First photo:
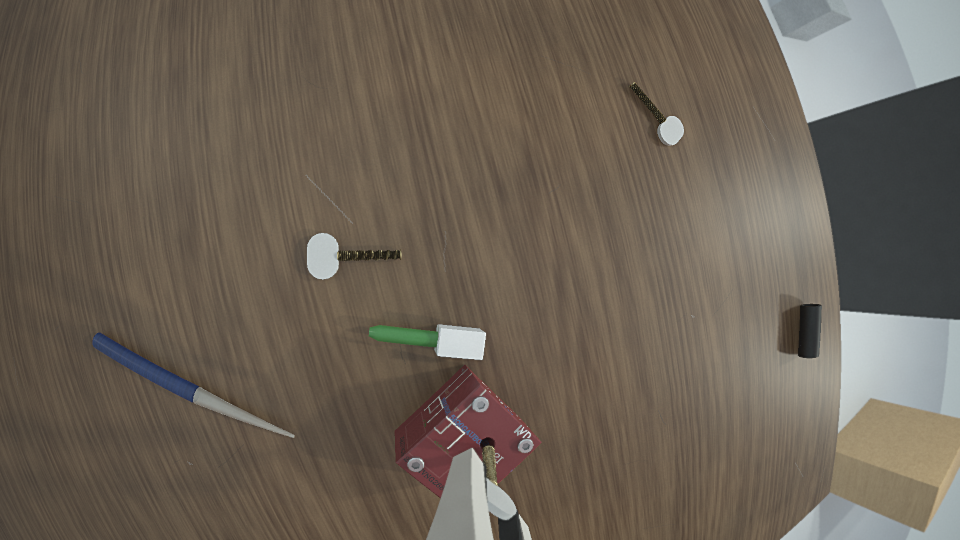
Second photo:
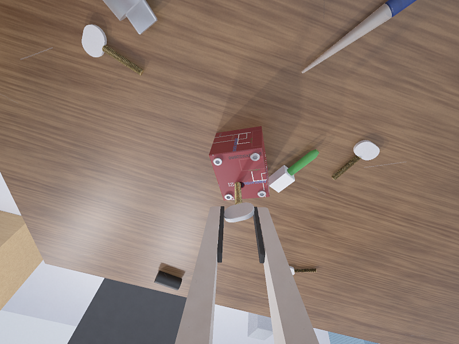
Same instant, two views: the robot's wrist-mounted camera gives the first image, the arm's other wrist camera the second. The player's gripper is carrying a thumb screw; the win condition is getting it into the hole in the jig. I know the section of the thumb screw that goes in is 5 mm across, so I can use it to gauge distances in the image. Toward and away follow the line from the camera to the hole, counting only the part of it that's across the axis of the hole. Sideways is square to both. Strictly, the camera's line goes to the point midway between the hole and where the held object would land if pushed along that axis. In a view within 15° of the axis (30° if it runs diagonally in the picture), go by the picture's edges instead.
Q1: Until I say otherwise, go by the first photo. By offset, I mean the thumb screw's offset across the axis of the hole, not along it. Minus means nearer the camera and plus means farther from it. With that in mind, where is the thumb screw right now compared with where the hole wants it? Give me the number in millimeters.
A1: +2.5 mm
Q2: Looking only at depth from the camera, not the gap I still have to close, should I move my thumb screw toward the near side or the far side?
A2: Toward the near side.
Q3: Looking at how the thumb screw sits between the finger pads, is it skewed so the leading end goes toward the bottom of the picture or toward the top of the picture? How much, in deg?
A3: 0°
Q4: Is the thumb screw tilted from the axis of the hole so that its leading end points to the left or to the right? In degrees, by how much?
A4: 11° right
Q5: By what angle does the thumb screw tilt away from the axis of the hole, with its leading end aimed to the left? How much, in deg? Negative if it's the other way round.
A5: -11
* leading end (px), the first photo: (488, 450)
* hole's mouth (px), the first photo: (487, 444)
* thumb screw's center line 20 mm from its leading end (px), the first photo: (489, 474)
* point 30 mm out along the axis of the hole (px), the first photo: (507, 479)
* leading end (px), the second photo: (237, 184)
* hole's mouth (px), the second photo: (240, 185)
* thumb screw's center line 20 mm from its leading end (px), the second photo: (238, 198)
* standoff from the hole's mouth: 0.6 mm
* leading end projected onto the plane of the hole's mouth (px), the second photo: (237, 183)
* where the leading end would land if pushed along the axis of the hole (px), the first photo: (488, 450)
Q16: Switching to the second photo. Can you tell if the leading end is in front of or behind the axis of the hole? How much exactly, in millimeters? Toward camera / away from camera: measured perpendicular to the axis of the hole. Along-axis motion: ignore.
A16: 0.9 mm in front
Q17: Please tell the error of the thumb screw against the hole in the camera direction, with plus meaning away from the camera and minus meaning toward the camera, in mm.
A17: -0.9 mm
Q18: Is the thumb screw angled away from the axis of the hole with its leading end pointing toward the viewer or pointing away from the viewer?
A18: away
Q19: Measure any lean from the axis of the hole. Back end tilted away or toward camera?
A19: toward
